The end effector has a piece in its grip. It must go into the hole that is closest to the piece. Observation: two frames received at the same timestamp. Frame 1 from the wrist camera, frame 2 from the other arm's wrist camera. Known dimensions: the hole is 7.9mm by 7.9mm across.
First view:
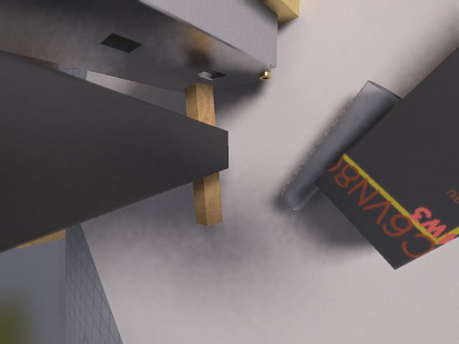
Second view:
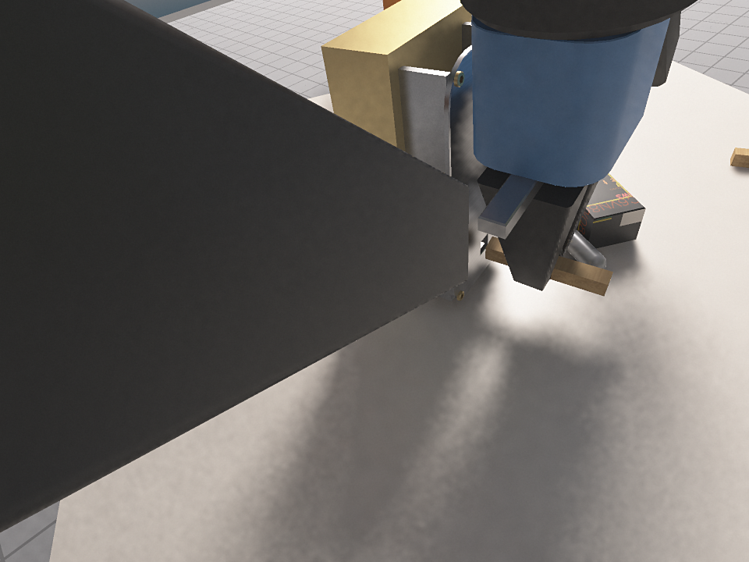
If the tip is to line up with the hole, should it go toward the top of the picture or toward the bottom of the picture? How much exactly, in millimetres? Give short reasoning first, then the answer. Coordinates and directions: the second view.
Tip at (488, 247), hole at (484, 243)
Gap along the axis ≈ 4.1 mm
Pushed straight in, it lands at (480, 244)
Its miss has a component of 2.2 px toward the bottom of the picture
Scale that way ≈ 2.17 px/mm
Offset = 2.2 / 2.17 = 1.0 mm
Answer: 1.0 mm up
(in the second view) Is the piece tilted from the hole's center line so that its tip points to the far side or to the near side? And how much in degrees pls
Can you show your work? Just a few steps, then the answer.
If it were straight, the piece would be seen about 72° from end-on
It's seen about 76° from end-on
Its rear end leans 76 - 72 = 4° to the far side, so its tip points to the near side
Answer: 4° to the near side
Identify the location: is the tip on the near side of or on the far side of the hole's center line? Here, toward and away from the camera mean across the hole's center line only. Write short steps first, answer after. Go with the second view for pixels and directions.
The second view: tip at (488, 247), hole at (484, 243)
The first view: tip at (198, 87), hole at (211, 75)
Let g be the gap along the axis, d the offset away from the second view's camera, and s the offset downward in the second view
s ≈ 1.0 mm
In the second view it looks 2.3 mm out along the axis: 0.95 g + 0.33 d = 2.3
In the first view it looks -4.9 mm across the axis (right is positive): 1.0 d + 0.06 s = -4.9
Solving: g = 4.1 mm, d = -5.0 mm
Answer: Near side
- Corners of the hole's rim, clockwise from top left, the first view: (196, 74), (210, 69), (226, 75), (211, 79)
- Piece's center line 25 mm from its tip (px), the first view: (203, 153)
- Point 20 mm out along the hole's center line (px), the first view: (211, 129)
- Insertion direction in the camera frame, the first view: [0.01, -1.00, -0.08]
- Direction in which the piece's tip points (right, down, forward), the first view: [-0.07, -1.00, -0.06]
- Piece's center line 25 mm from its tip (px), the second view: (543, 264)
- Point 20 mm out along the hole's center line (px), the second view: (525, 256)
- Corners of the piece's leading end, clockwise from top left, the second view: (492, 236), (491, 247), (485, 258), (485, 247)
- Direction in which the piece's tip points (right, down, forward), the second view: [-0.85, -0.32, 0.42]
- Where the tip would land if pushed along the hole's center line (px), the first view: (198, 75)
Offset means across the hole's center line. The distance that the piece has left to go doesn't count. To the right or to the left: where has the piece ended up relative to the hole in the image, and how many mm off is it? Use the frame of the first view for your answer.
To the left, 4.8 mm
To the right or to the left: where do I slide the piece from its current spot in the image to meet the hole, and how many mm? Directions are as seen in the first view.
To the right, 4.8 mm
